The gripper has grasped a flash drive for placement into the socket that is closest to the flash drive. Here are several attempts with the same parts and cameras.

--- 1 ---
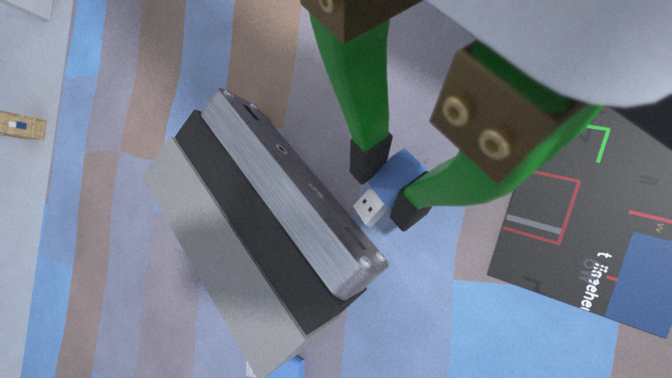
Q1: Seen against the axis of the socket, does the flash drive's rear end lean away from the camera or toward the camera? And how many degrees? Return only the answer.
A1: Toward, 2 degrees
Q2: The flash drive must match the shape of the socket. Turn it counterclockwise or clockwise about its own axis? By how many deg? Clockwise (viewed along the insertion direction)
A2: Counterclockwise, 25 degrees
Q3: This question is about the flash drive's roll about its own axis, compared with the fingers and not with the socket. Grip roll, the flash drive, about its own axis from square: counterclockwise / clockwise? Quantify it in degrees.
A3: Clockwise, 25 degrees
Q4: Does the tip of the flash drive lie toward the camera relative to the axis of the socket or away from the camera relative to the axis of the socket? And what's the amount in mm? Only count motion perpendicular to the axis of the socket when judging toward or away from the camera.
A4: Away, 1.7 mm

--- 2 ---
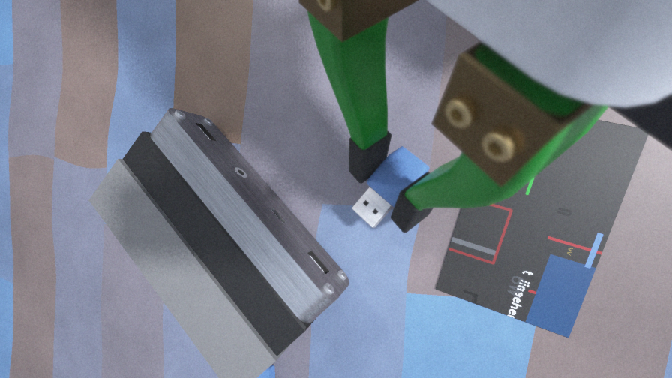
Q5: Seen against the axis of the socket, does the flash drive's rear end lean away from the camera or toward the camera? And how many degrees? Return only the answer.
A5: Away, 6 degrees
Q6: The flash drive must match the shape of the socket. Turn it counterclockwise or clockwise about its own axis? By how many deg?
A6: Counterclockwise, 8 degrees
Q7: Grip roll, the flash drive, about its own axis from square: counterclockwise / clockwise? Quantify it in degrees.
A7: Counterclockwise, 2 degrees
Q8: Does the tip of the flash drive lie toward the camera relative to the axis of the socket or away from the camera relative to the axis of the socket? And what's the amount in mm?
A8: Toward, 4.3 mm

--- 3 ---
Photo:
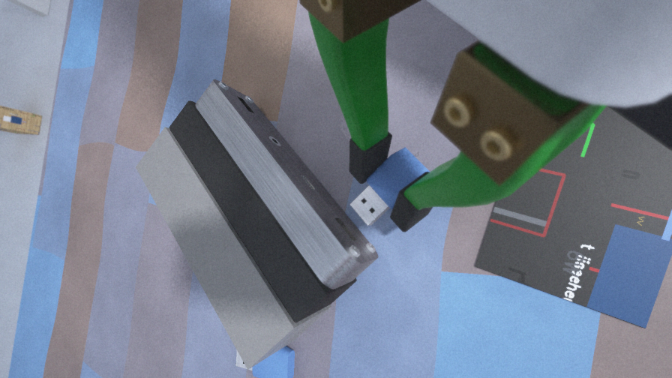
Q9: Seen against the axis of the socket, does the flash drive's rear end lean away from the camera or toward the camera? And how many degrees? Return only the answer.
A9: 0 degrees
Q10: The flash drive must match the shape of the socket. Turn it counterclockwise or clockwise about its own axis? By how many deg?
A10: 0 degrees
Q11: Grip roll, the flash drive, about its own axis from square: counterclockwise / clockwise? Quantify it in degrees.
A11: 0 degrees
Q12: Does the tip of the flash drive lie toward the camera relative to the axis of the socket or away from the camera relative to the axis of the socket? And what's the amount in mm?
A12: 0.0 mm

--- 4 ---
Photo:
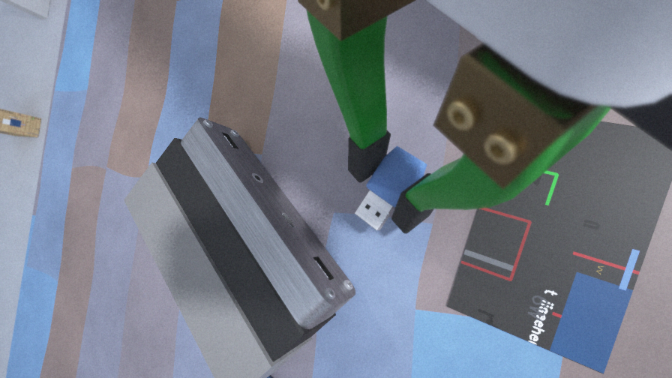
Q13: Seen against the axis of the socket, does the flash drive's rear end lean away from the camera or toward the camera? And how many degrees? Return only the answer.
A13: Away, 3 degrees
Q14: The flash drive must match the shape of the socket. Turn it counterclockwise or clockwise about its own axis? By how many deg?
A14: 0 degrees
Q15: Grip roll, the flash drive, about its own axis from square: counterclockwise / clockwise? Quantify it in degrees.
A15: 0 degrees
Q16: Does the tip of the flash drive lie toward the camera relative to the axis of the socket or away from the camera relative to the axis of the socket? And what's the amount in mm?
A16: Toward, 1.5 mm

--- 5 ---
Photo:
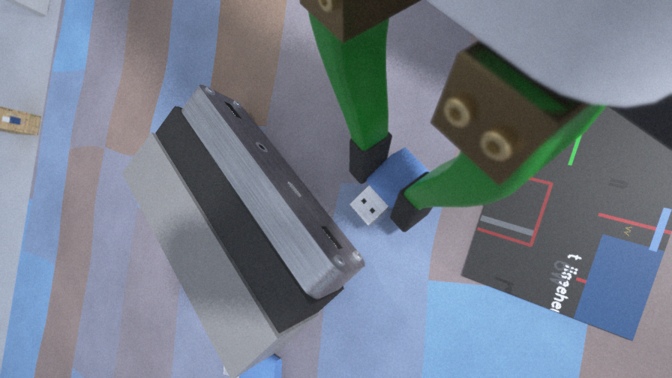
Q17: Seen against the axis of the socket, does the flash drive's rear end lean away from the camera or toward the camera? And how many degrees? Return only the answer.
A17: 0 degrees
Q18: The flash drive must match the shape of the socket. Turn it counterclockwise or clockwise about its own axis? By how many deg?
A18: Clockwise, 4 degrees
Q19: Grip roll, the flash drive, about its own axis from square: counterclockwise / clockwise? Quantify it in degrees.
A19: Counterclockwise, 4 degrees
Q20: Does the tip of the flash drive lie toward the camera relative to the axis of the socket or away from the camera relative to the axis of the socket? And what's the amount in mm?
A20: Away, 3.5 mm

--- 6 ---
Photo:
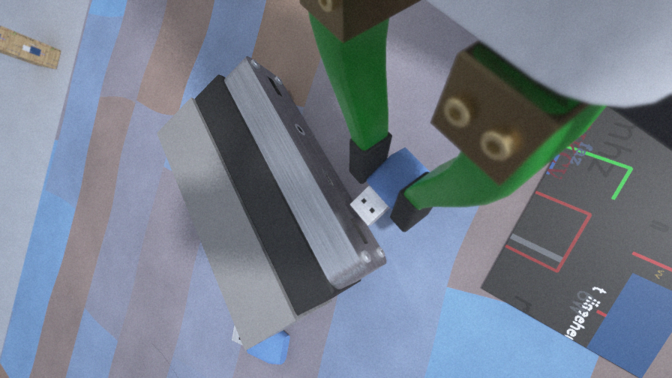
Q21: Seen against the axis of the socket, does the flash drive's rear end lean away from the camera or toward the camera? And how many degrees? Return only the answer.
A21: Away, 2 degrees
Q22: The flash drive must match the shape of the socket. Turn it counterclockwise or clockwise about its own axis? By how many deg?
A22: 0 degrees
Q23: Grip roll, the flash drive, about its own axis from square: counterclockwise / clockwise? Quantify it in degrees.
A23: 0 degrees
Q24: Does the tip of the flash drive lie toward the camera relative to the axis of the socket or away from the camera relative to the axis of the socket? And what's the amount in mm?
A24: Toward, 1.2 mm

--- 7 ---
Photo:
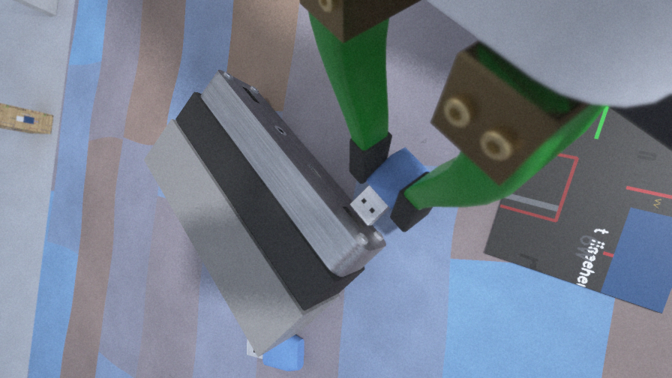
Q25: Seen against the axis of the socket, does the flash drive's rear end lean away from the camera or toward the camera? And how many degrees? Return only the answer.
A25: Away, 2 degrees
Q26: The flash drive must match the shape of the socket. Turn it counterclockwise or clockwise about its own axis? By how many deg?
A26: 0 degrees
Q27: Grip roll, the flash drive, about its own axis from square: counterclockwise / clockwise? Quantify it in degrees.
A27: 0 degrees
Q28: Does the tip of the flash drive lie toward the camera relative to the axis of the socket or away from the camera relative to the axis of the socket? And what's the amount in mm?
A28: Toward, 0.4 mm

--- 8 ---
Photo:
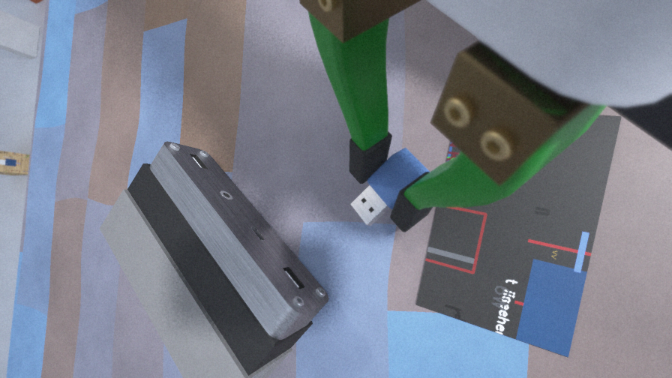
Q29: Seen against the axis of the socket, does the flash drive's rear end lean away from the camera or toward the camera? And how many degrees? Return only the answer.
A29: Toward, 1 degree
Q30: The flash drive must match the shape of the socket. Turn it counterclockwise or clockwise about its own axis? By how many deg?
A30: Counterclockwise, 8 degrees
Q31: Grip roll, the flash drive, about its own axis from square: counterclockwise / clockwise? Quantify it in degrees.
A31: Clockwise, 8 degrees
